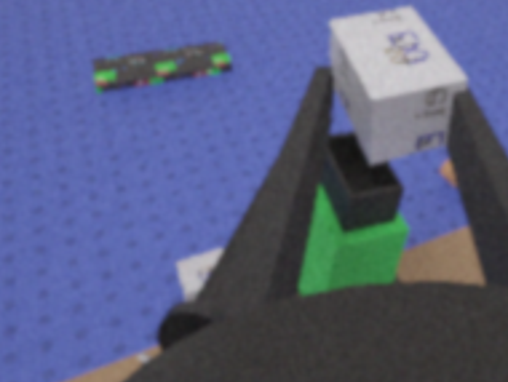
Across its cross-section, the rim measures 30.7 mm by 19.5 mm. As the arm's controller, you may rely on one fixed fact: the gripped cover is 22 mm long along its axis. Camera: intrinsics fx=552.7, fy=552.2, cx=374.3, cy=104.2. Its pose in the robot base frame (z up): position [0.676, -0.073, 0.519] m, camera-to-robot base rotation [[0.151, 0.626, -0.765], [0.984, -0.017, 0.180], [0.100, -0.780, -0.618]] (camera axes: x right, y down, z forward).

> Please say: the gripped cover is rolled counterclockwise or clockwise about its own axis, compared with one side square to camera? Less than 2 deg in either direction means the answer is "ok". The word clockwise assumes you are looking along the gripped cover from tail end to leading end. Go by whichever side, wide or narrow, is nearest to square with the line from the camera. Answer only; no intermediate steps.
counterclockwise
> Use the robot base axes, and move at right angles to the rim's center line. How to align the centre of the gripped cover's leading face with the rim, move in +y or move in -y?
-y
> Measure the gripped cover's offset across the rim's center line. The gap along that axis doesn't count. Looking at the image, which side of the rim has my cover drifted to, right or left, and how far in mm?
Right, 5.8 mm
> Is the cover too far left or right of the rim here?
right
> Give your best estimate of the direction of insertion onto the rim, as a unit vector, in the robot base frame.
[0.02, -0.07, -1.00]
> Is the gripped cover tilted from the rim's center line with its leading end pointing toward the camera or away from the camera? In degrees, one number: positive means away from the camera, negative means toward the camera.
5
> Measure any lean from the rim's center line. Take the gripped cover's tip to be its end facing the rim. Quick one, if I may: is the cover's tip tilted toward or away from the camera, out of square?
Away
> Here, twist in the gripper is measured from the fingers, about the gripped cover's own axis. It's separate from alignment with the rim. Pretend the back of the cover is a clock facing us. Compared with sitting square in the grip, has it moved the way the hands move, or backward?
It has moved backward, 20°.
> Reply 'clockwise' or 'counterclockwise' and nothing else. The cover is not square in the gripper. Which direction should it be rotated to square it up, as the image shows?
clockwise
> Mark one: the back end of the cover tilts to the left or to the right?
left
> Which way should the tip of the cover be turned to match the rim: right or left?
Left
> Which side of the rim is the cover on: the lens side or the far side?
the lens side
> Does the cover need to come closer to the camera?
No.
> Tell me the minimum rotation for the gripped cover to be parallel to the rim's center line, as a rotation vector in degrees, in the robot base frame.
[-9, -3, 0]
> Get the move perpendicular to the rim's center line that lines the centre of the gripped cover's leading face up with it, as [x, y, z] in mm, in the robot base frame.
[-11.8, -2.5, 0.0]
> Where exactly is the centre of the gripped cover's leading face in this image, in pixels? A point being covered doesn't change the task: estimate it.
[390, 111]
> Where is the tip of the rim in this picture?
[360, 160]
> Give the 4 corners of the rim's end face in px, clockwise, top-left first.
[318, 135], [369, 128], [405, 187], [350, 198]
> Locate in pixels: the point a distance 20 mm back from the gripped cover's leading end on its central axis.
[393, 55]
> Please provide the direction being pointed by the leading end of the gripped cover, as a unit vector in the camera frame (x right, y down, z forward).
[-0.02, 0.76, 0.65]
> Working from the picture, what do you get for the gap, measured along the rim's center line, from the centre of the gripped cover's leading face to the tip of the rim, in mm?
30.6 mm
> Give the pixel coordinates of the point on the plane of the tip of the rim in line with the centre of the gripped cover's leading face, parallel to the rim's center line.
[373, 186]
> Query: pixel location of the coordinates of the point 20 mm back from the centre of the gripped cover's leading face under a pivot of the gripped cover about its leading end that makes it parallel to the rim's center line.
[404, 53]
